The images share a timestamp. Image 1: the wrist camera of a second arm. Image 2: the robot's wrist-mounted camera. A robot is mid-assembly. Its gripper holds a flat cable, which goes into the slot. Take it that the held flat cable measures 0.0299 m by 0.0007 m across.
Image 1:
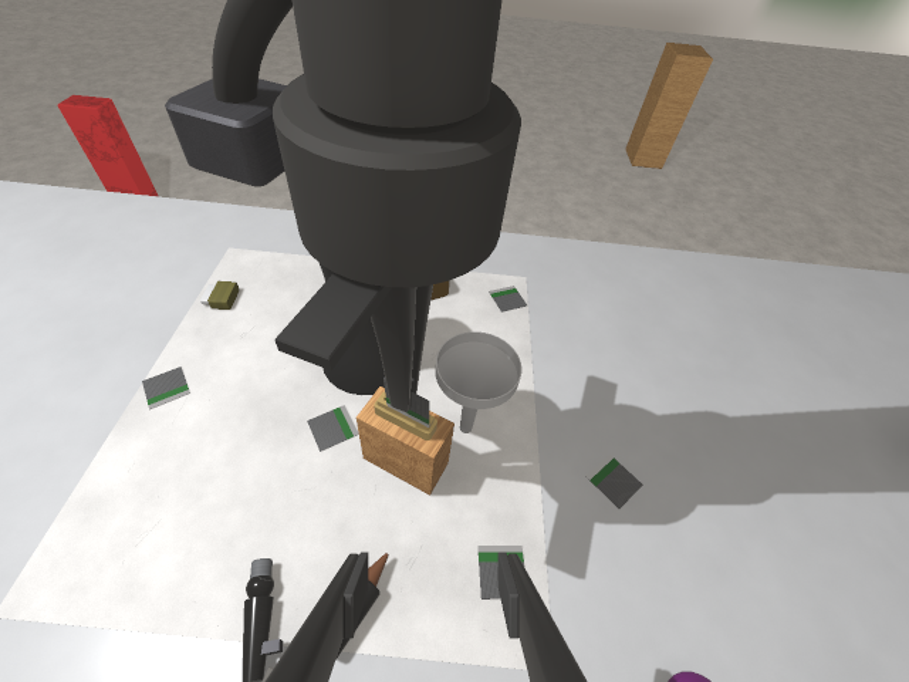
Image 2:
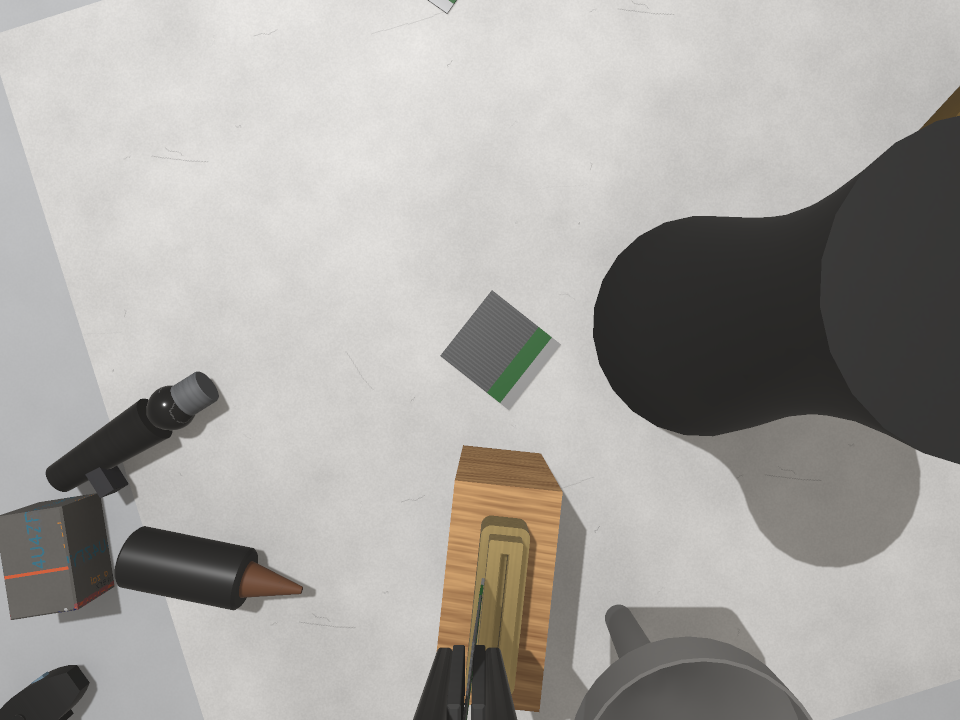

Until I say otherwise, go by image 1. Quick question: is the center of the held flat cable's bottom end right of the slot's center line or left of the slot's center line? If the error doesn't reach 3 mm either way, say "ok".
ok
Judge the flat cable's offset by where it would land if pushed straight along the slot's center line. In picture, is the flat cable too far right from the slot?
Yes
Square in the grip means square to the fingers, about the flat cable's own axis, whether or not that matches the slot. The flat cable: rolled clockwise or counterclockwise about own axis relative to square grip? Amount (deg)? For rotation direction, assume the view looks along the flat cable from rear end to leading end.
clockwise, 7°
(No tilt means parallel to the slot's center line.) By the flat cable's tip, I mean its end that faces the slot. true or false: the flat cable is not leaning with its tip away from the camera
false
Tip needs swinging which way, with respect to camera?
Toward the camera.
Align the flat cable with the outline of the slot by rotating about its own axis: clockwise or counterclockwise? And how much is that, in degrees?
counterclockwise, 1°
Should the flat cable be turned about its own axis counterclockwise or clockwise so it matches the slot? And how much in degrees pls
counterclockwise, 1°
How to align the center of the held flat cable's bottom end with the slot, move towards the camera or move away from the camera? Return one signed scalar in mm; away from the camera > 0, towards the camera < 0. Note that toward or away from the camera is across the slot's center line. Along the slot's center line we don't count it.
7
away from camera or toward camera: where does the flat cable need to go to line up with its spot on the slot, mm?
away from camera, 7 mm
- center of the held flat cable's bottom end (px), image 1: (407, 416)
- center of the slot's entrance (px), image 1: (405, 408)
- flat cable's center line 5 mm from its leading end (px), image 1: (407, 412)
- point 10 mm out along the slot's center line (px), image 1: (405, 399)
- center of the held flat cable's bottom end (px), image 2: (475, 642)
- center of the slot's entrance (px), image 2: (498, 620)
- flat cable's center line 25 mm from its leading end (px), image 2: (466, 703)
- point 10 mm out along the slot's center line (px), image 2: (499, 640)
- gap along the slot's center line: 2 mm
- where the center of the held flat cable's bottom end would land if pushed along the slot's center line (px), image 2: (475, 637)
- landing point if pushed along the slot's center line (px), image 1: (407, 418)
